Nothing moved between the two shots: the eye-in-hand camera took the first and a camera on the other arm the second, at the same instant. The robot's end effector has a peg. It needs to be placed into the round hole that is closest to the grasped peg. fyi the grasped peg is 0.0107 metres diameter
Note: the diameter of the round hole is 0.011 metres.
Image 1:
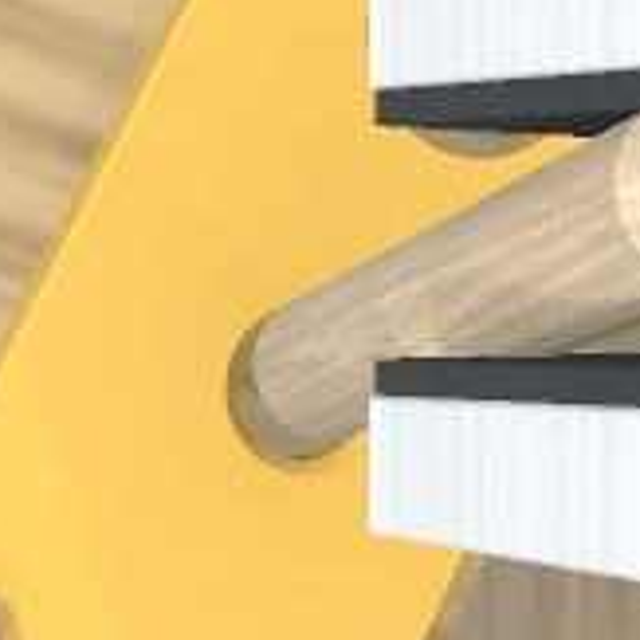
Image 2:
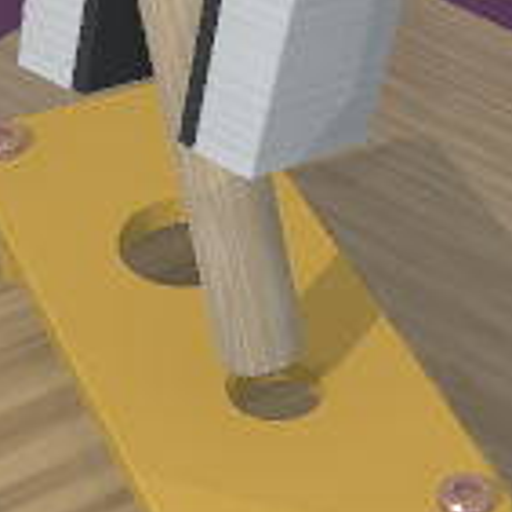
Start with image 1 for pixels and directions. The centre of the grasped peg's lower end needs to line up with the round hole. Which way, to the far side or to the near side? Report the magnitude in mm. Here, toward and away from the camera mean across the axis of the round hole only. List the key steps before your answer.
Image 1: tip at (316, 370), round hole at (308, 388)
Image 2: tip at (264, 359), round hole at (278, 384)
Let g be the gap along the axis, d the offset away from image 1's camera, and s the offset downward in image 1
s ≈ -1.4 mm
In image 1 it looks 0.4 mm out along the axis: 0.34 g + 0.94 d + 0.01 s = 0.4
In image 2 it looks 3.1 mm out along the axis: 0.73 g + 0.47 d - 0.5 s = 3.1
Solving: g = 3.9 mm, d = -1.0 mm
Final answer: far side, 1.0 mm
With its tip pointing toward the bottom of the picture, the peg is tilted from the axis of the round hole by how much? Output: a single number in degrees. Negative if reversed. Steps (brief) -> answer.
Tip at (316, 370)
50 mm back along its center line: (614, 233)
If it were straight, that would be at (620, 396)
The difference has a component of 161.3 px toward the top of the picture
At about 17.63 px/mm, that's 161.3 / 17.63 = 9.1 mm
Its tail end leans asin(9.1 / 50) = 10° that way, so its tip points toward the bottom of the picture
Final answer: 10
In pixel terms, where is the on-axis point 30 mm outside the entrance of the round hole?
(466, 404)
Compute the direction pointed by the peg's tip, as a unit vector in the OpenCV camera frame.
[-0.41, 0.18, 0.89]
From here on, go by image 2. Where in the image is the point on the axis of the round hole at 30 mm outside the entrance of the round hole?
(271, 192)
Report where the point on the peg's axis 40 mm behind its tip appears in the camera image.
(203, 72)
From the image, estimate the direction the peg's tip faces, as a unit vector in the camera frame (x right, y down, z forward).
[0.12, 0.82, 0.56]
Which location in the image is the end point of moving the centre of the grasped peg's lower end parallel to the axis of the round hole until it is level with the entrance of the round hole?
(264, 382)
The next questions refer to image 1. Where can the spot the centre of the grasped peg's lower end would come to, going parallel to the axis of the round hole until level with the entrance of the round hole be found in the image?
(298, 368)
